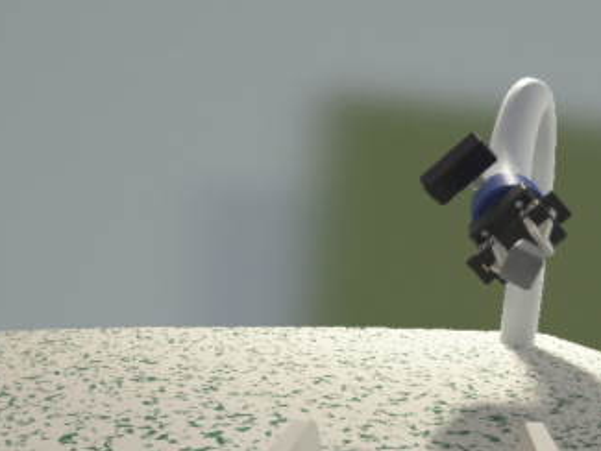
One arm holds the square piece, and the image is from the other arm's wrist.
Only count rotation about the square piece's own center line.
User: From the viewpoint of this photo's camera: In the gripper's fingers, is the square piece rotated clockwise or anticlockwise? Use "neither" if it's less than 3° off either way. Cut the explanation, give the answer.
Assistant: anticlockwise
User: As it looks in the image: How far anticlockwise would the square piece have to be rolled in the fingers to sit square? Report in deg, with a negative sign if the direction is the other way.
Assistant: -23
